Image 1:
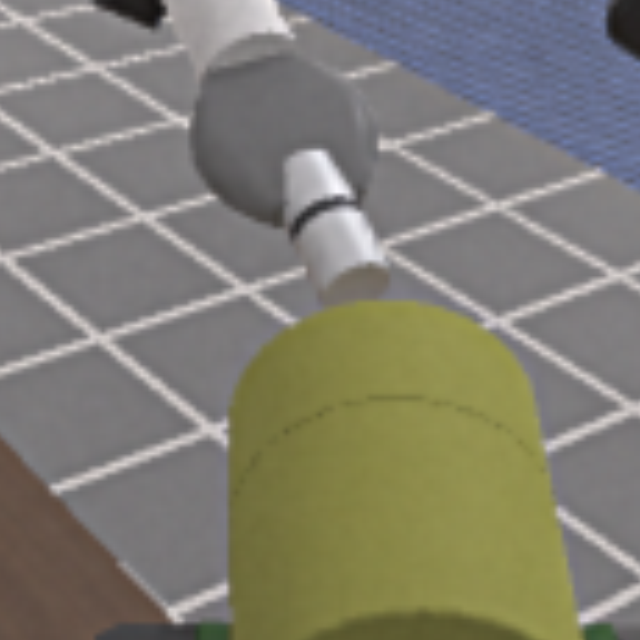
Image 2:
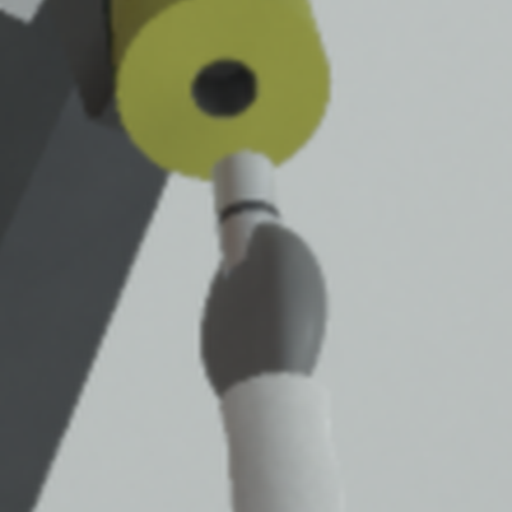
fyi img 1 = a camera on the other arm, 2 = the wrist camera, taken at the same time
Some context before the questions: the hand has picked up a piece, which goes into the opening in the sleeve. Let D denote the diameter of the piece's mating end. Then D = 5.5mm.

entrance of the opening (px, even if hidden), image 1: (381, 423)
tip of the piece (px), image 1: (356, 288)
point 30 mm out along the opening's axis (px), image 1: (352, 142)
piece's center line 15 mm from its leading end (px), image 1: (281, 132)
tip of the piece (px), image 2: (241, 169)
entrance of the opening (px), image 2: (224, 88)
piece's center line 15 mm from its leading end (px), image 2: (263, 325)
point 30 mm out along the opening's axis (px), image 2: (261, 284)
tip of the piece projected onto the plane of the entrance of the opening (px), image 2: (228, 99)
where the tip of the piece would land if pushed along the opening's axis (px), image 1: (368, 413)
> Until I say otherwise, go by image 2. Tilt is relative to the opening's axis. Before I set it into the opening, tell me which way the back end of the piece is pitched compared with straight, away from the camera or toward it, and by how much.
Away from the camera by 23°
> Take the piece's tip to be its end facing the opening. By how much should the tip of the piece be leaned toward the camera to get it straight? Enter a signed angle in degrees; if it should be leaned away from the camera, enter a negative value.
-23°
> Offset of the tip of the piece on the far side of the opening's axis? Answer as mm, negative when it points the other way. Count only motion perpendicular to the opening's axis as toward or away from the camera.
1
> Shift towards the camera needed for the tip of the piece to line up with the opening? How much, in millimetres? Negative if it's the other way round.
1
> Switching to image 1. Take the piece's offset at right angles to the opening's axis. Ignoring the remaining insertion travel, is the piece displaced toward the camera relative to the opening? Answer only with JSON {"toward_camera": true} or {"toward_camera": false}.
{"toward_camera": true}
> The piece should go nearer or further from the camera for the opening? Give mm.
Further, 1 mm.
